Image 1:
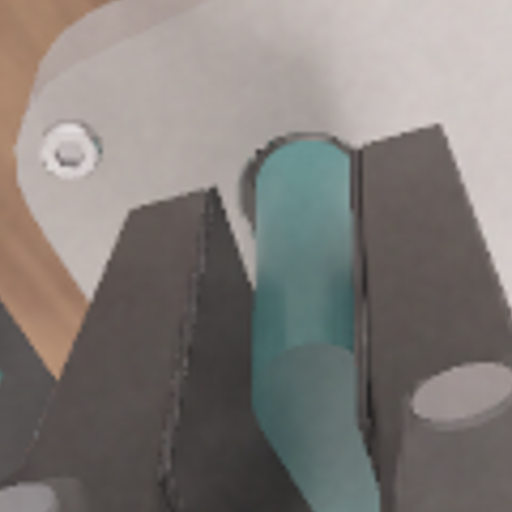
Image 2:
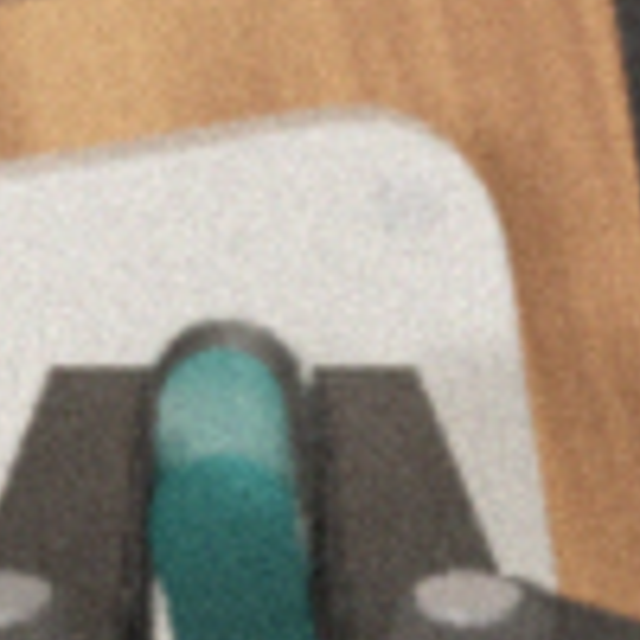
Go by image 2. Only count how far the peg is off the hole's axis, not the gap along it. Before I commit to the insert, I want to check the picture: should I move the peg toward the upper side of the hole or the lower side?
Move it toward the upper side in the picture.

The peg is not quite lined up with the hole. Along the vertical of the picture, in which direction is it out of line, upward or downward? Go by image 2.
Downward

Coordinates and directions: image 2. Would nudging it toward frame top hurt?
No

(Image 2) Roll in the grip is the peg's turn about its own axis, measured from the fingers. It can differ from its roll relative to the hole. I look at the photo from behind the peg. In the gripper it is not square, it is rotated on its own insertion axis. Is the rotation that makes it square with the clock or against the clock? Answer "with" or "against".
with

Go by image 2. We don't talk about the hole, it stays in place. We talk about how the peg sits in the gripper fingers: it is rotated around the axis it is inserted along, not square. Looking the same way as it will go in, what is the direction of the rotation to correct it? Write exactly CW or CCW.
CW

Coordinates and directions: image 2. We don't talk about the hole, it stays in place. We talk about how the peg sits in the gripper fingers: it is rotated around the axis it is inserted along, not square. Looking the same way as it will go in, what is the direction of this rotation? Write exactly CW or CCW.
CCW
